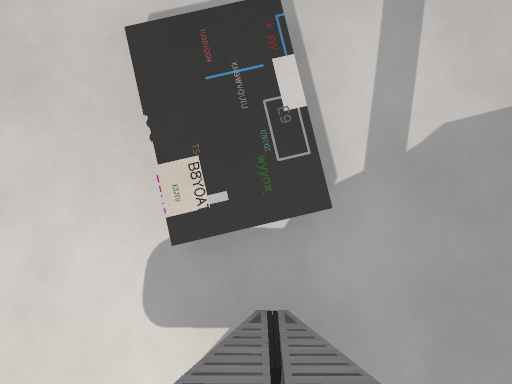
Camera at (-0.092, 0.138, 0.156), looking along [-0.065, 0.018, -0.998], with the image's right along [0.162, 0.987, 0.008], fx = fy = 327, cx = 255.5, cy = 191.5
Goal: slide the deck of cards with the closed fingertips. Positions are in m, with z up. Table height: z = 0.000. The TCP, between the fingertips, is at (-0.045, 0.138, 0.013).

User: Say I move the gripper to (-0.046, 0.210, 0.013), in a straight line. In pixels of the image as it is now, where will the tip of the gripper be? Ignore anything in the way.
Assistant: (436, 291)

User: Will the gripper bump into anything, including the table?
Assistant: No

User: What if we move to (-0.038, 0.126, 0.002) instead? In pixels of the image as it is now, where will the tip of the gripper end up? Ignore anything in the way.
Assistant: (246, 333)
